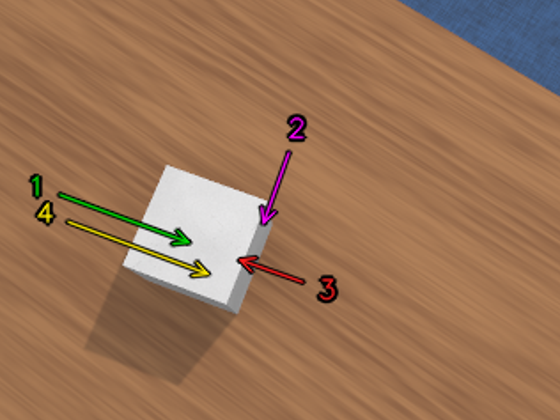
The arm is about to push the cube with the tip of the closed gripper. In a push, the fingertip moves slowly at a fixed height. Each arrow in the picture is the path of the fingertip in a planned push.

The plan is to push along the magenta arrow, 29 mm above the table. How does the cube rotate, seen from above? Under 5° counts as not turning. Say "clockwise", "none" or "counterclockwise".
clockwise
